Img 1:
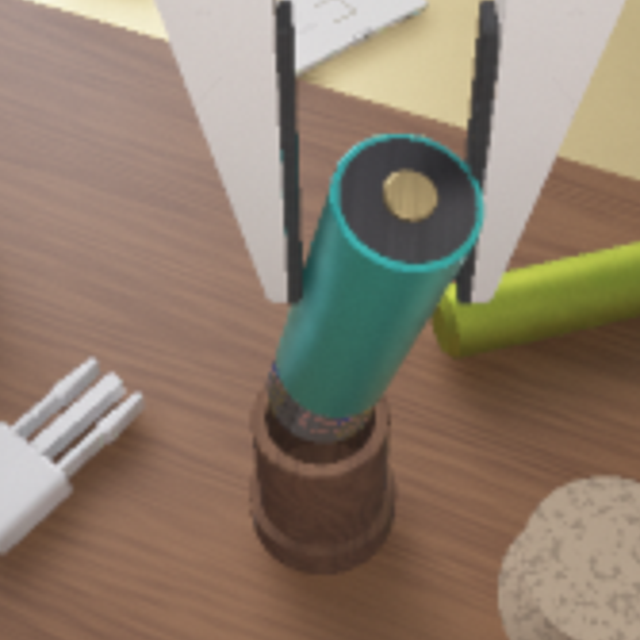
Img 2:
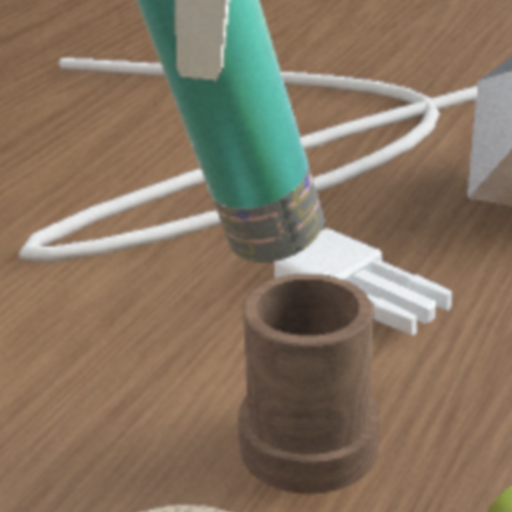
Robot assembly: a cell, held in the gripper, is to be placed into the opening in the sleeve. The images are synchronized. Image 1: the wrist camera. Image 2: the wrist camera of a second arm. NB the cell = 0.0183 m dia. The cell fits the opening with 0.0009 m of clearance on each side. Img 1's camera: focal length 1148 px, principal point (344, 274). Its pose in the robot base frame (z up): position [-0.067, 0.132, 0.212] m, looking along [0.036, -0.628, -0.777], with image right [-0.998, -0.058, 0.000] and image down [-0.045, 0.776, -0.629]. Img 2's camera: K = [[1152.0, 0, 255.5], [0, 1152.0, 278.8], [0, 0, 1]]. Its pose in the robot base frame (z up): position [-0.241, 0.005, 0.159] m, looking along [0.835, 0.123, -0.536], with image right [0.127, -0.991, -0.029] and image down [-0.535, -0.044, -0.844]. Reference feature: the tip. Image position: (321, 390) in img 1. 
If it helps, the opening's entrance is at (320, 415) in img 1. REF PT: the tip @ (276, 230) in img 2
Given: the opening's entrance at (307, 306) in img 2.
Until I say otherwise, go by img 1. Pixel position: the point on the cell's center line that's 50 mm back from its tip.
(382, 256)
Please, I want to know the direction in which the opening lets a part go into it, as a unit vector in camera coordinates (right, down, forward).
[0.00, 0.63, 0.78]
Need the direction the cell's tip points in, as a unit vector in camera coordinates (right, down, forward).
[-0.17, 0.43, 0.89]
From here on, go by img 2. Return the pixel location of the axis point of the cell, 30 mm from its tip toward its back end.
(231, 98)
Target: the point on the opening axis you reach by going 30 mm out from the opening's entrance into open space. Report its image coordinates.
(307, 167)
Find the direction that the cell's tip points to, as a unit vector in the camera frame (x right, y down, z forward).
[0.27, 0.72, 0.64]
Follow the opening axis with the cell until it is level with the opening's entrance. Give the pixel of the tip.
(278, 307)
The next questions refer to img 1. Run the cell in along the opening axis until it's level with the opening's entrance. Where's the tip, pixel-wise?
(323, 443)
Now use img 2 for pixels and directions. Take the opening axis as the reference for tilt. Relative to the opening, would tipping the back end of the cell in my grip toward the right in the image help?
Yes
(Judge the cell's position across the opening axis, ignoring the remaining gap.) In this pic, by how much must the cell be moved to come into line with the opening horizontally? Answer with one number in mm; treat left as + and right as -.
-5.7 mm
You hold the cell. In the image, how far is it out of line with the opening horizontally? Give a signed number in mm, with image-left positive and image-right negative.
+5.7 mm
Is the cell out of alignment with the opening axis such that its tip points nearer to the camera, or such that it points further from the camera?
Further
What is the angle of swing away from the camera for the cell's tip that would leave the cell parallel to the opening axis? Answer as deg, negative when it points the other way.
-9
